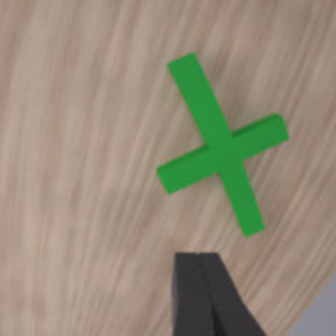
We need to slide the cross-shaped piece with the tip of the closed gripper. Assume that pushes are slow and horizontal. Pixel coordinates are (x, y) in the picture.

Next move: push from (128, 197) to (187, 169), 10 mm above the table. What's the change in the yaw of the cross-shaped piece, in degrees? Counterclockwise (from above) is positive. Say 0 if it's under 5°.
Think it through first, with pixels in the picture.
In the picture, it goes mostly right.
The center of mass is at (223, 152).
The push's line passes through the center of mass.
Pushing right, through the center of mass, slides it with almost no turn.
Answer: 0
